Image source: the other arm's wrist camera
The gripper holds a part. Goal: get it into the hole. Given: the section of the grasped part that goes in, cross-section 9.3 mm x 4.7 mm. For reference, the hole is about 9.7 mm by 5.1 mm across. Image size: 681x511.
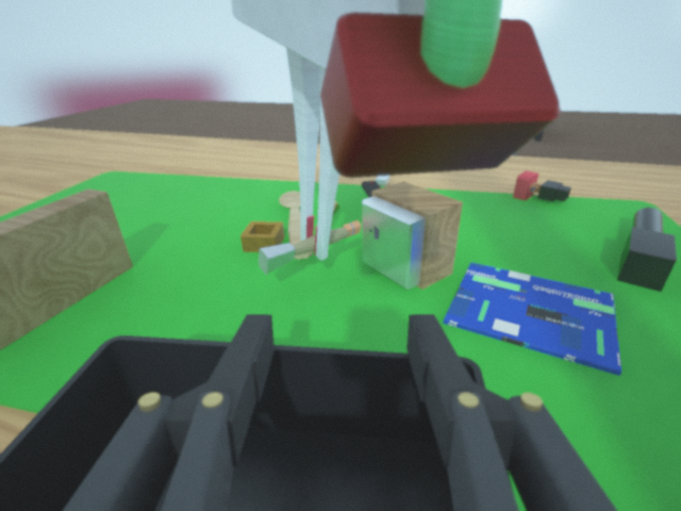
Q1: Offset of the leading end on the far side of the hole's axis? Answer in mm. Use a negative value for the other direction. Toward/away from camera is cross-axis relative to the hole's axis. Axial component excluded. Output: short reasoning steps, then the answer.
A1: Leading end at (358, 227), hole at (376, 233)
Gap along the axis ≈ 1.3 mm
Pushed straight in, it lands at (359, 226)
Its miss has a component of 13.3 px farther from the camera
Scale that way ≈ 0.87 px/mm
Offset = 13.3 / 0.87 = 15.3 mm
Final answer: +15.3
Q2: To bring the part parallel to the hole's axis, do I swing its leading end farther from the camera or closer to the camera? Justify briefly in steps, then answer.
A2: If it were straight, the part would be seen about 55° from end-on
It's seen about 53° from end-on
Its back end leans 55 - 53 = 2° closer to the camera, so its leading end points farther from the camera
Final answer: Closer
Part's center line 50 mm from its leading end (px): (297, 249)
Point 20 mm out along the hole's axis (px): (352, 242)
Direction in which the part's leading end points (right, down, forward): [0.78, -0.31, 0.55]
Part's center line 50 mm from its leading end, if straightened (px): (296, 250)
